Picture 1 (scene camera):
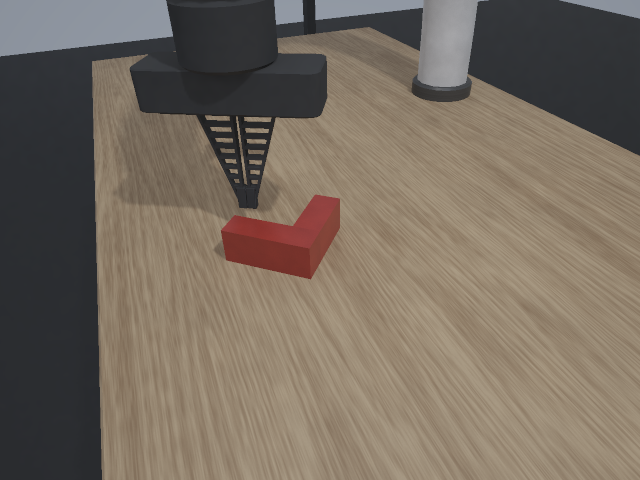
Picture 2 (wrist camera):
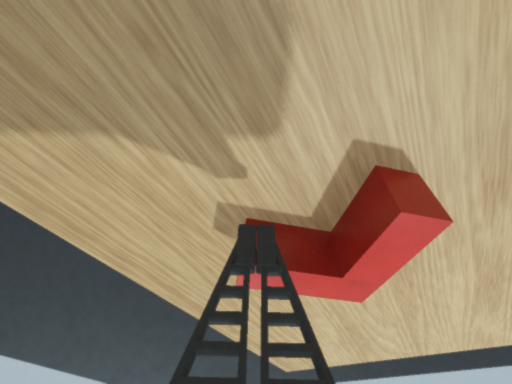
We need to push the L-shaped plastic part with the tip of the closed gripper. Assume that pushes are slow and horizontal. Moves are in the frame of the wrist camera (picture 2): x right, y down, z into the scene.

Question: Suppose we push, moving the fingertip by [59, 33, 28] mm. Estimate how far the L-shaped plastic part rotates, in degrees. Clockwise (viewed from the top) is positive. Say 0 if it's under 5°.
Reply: 0

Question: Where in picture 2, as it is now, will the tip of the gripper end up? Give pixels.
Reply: [357, 278]

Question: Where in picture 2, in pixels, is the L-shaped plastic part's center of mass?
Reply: [332, 248]

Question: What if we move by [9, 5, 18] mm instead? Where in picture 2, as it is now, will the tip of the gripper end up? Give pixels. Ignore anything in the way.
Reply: [272, 233]

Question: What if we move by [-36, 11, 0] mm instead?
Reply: [180, 251]
